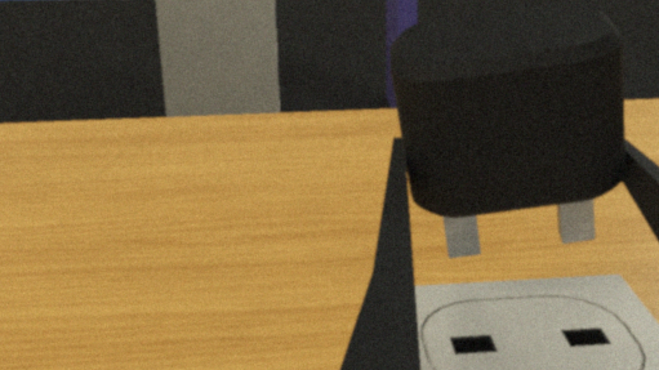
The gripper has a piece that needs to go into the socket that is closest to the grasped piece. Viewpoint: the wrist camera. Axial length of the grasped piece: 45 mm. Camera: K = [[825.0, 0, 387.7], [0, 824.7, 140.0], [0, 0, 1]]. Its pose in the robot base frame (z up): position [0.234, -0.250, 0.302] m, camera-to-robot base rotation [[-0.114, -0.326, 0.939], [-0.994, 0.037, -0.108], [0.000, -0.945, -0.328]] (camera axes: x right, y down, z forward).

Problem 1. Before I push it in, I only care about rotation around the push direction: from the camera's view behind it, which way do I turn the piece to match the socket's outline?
Counterclockwise
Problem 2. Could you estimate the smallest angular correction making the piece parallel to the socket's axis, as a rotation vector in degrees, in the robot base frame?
[10, 8, 0]
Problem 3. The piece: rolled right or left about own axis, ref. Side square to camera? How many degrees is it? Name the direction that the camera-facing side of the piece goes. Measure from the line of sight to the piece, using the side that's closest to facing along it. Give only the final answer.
right, 6 degrees
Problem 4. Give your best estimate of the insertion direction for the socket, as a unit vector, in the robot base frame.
[0.00, 0.00, -1.00]
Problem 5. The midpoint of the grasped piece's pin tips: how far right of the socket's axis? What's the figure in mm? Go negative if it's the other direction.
-3
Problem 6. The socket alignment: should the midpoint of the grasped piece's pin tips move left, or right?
right
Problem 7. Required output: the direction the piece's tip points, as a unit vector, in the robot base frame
[0.13, -0.17, -0.98]
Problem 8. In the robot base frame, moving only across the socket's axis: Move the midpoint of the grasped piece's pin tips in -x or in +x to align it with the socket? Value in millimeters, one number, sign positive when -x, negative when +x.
10
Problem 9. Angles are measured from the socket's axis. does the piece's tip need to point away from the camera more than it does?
no
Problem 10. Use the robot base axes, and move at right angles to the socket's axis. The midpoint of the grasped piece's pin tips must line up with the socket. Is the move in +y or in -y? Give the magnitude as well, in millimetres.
0 mm
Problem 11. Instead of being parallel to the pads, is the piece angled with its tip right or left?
right
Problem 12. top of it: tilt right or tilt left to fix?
right
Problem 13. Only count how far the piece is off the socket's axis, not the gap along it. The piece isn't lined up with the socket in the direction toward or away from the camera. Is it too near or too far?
Too far
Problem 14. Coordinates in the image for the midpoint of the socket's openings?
(529, 340)
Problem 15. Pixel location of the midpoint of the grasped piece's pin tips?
(520, 244)
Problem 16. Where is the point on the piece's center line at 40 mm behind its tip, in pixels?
(502, 55)
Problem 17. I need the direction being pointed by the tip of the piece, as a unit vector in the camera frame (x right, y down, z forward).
[0.15, 0.87, 0.46]
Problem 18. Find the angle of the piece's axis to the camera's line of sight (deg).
54 degrees
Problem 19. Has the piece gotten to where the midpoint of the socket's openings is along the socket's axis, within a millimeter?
no
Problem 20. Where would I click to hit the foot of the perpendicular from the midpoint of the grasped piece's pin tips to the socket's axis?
(534, 267)
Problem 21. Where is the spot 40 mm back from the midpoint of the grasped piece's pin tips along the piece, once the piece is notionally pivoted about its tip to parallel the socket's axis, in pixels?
(531, 43)
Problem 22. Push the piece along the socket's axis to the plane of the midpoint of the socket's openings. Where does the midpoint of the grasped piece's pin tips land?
(516, 314)
